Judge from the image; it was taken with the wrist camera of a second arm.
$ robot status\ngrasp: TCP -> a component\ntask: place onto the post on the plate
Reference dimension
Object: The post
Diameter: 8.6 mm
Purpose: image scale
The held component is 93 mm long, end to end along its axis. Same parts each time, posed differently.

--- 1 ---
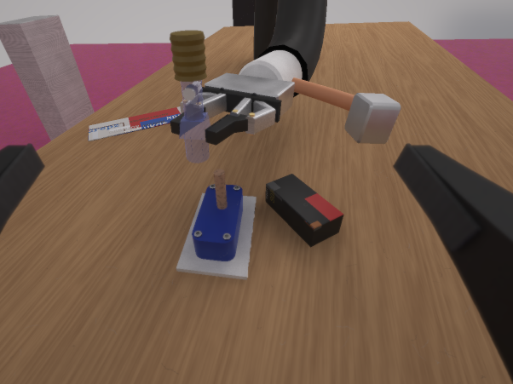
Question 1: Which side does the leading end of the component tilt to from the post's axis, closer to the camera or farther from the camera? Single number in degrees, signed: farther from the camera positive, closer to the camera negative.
-2

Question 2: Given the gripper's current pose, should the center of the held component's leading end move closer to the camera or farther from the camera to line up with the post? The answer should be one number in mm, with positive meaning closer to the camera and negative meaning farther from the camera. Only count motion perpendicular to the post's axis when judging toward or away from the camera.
21.0

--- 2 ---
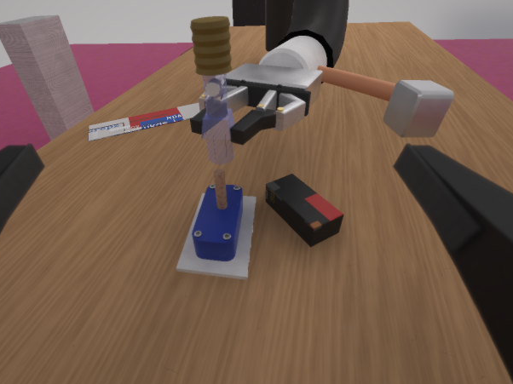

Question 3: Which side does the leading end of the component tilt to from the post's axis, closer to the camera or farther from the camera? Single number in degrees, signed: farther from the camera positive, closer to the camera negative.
0

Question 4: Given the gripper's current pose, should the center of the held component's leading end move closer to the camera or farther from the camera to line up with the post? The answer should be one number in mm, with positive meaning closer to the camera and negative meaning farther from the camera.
2.9

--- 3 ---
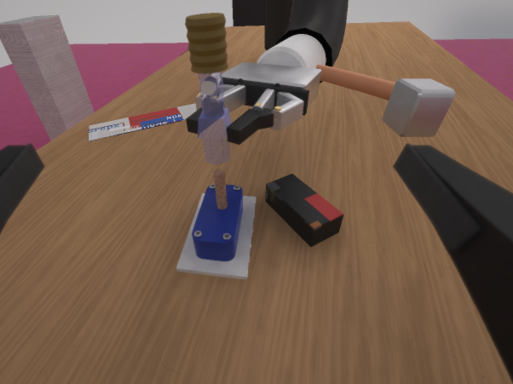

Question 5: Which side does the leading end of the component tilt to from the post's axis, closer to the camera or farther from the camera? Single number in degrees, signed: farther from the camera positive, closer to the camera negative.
0

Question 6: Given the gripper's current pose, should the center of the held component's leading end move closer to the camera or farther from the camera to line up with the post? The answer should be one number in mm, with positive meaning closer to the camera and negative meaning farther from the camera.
0.0

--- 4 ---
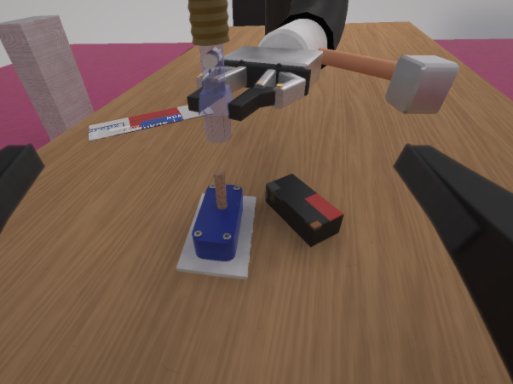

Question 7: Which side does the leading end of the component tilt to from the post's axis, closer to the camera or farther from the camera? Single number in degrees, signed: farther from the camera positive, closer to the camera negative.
0

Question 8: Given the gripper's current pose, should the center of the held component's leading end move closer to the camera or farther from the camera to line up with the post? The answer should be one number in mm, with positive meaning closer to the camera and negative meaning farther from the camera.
7.6

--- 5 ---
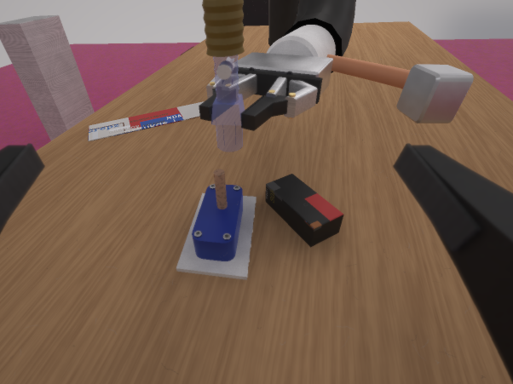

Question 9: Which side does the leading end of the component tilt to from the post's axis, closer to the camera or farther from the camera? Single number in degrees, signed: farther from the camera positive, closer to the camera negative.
0

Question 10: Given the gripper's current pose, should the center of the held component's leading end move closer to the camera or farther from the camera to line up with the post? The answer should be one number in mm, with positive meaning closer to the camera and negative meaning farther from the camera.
3.5

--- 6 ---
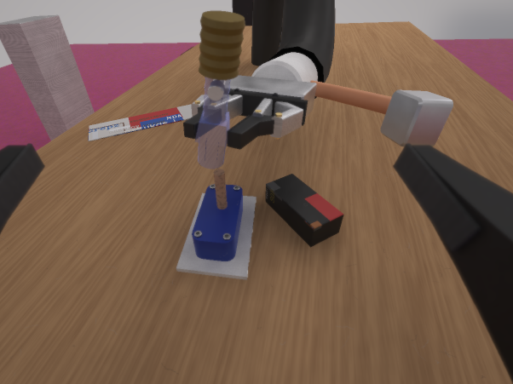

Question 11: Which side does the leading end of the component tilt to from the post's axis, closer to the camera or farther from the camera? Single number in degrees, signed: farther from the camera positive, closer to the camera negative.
6

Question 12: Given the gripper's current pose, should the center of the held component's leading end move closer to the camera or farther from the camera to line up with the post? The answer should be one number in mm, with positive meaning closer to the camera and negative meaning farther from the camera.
-7.2

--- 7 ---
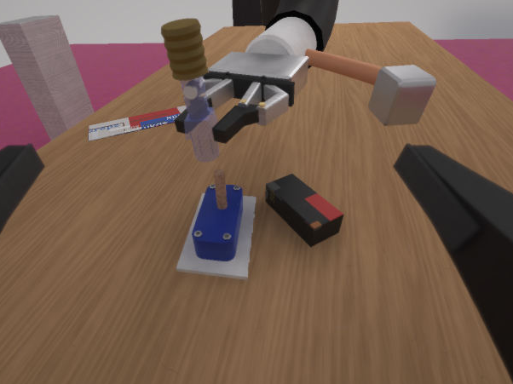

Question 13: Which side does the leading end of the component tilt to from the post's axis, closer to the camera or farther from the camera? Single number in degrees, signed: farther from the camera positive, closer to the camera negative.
5

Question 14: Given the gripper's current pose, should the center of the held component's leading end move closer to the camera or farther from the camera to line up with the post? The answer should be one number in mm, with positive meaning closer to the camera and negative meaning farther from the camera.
9.0
